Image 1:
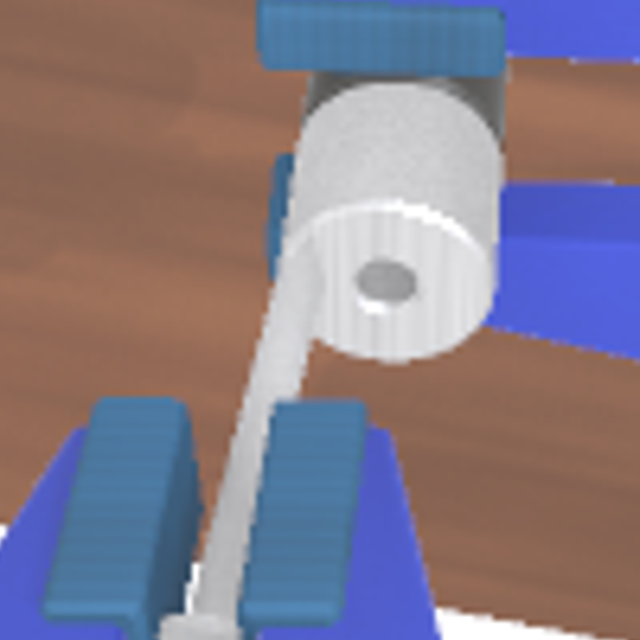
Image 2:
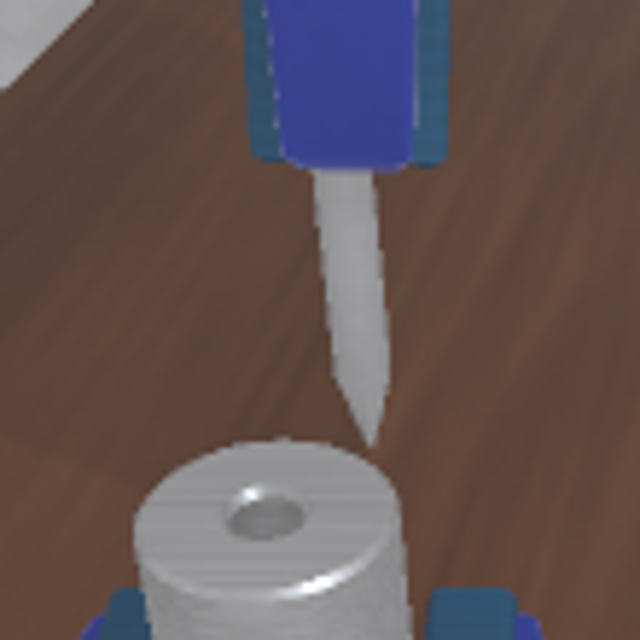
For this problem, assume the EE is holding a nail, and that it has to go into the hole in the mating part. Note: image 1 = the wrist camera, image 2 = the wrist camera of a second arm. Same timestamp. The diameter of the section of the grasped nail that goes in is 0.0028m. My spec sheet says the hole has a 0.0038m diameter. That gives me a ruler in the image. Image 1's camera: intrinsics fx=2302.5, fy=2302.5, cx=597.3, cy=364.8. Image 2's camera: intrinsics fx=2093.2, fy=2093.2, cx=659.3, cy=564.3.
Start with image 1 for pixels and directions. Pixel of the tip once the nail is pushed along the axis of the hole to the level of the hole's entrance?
x=314, y=223

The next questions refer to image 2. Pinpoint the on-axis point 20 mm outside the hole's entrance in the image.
x=213, y=157

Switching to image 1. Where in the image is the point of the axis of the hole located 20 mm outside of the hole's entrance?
x=359, y=532

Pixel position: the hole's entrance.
x=386, y=288

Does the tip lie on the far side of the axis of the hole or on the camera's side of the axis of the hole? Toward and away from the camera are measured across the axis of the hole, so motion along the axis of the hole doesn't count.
Camera's side

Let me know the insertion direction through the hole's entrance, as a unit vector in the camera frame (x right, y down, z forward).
[0.01, -0.70, 0.71]

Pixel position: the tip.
x=312, y=236

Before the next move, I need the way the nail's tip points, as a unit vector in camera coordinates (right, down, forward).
[0.08, -0.70, 0.71]

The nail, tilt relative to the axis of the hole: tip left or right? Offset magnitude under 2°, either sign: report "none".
Right

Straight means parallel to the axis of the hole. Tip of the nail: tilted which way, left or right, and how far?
4.1° to the right

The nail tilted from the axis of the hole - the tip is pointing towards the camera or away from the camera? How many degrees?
1.0° towards

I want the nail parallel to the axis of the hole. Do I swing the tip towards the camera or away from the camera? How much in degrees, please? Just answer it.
1.0° away

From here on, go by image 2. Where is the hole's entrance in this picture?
x=266, y=512

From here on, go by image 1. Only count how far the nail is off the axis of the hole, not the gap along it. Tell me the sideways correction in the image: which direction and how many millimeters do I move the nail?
Right, 5 mm

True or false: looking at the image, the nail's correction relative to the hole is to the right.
True

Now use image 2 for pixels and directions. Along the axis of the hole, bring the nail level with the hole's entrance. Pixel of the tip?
x=372, y=462

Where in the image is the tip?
x=370, y=443
